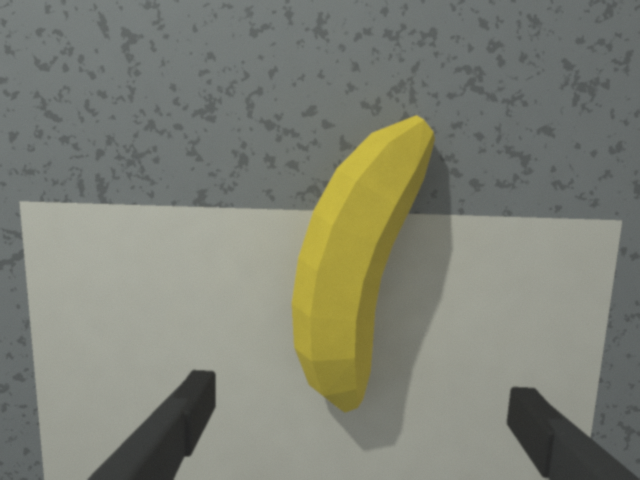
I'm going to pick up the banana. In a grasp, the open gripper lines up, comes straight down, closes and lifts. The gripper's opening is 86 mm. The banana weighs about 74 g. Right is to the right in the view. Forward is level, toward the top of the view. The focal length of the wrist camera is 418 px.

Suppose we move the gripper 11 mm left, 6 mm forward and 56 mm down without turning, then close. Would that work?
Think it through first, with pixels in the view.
Open fingertips: [226, 309] and [428, 318]
Their height above the table: 12 mm
Way in: clear.
The fingers overlap it by 18 mm from their tips.
Width at the pads: 34 mm
Once gripped, the pads press on it head-on.
Weight: about 74 g
Center of mass: [350, 269], 19 mm horizontally from the middle of where it's gripped
The pads can hold that.
Answer: Yes

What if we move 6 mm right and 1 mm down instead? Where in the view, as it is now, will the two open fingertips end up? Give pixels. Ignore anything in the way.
[235, 388] and [525, 404]

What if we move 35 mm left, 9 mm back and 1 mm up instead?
[101, 418] and [386, 434]

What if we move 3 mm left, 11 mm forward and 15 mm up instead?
[188, 377] and [523, 395]

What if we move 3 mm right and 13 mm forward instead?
[224, 349] and [520, 364]
